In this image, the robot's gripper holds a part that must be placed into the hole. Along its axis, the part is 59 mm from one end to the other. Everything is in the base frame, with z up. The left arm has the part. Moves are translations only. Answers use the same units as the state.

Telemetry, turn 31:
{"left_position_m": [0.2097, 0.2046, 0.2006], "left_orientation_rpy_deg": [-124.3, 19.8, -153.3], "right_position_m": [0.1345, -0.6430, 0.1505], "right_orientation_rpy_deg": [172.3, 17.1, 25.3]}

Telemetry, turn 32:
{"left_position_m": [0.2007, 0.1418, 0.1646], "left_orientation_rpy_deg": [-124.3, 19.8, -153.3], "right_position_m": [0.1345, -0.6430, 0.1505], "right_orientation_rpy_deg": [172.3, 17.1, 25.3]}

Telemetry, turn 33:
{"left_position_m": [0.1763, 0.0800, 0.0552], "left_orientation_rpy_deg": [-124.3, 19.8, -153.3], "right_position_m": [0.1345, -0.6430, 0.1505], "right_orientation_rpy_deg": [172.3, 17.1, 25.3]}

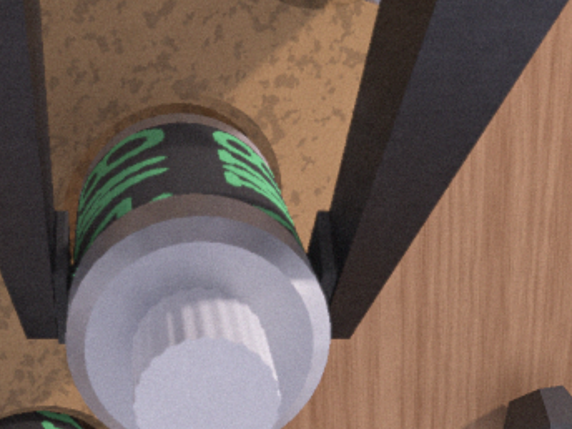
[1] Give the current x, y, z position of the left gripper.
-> [0.1763, 0.0800, 0.0552]
